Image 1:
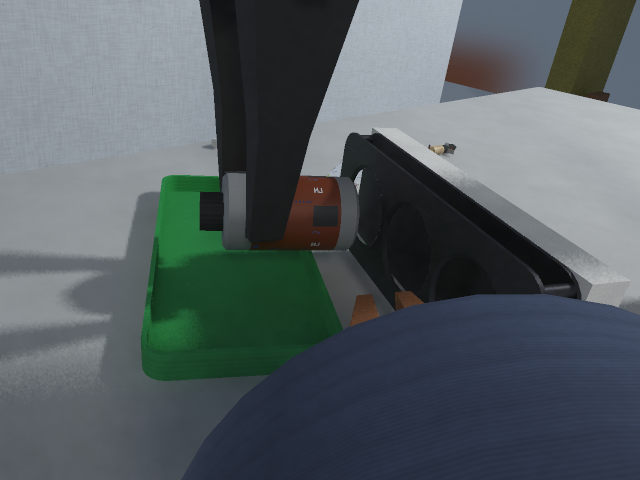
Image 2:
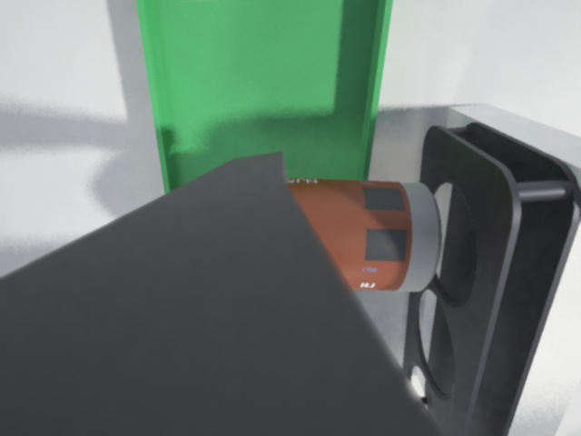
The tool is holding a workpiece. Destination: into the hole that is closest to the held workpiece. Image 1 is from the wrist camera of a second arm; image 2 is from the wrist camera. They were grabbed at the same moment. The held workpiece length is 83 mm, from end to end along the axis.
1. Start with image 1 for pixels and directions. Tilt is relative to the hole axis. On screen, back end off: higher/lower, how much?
Higher, 3°

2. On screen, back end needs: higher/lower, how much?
Lower, 3°

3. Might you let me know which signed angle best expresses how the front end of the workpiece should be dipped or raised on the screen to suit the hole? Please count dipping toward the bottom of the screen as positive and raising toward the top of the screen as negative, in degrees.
-3°

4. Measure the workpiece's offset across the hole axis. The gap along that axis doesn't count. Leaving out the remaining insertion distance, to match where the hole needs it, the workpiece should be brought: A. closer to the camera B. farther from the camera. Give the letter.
A

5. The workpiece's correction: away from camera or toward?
Toward the camera.

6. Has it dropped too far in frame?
Yes

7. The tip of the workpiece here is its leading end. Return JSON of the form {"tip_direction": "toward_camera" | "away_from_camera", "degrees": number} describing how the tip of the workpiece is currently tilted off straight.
{"tip_direction": "toward_camera", "degrees": 6}

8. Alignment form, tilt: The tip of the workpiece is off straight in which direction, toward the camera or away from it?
The tip is off straight by 6° toward the camera.
